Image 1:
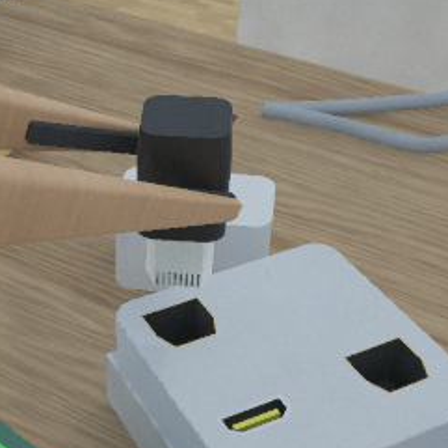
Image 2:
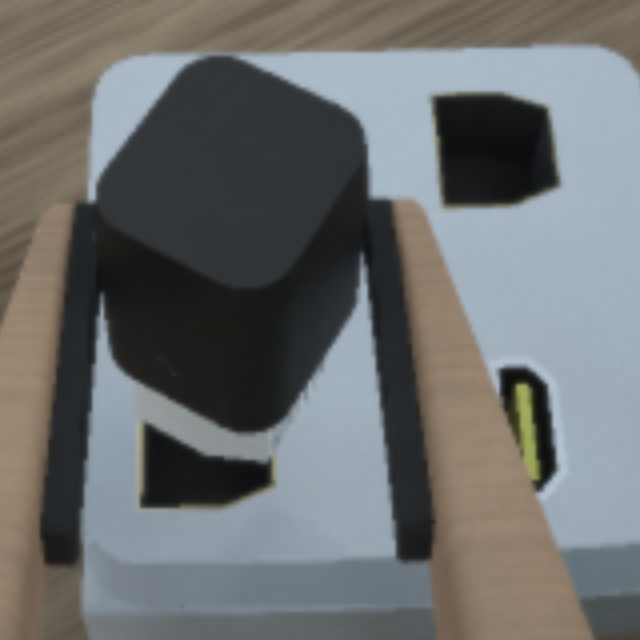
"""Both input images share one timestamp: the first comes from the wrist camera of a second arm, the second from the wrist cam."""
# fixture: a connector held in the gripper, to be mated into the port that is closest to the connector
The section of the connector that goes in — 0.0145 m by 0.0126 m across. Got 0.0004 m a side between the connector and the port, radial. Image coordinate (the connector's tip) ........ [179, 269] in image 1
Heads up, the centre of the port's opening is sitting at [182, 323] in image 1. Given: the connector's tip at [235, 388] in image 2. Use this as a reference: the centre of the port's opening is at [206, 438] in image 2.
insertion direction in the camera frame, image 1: [0.02, 0.75, 0.66]
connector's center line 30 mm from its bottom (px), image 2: [233, 224]
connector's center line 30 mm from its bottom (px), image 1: [184, 152]
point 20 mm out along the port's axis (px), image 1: [185, 257]
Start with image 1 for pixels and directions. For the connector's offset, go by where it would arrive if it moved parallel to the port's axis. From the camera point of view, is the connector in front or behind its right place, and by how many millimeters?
In front, 4.3 mm
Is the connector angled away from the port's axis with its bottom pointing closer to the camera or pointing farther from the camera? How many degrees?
0°
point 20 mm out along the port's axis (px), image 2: [202, 356]
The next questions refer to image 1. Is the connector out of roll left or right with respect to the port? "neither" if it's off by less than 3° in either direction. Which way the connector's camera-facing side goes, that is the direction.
left
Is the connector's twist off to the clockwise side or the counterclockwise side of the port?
clockwise
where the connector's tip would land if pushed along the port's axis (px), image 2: [236, 468]
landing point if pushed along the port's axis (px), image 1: [176, 335]
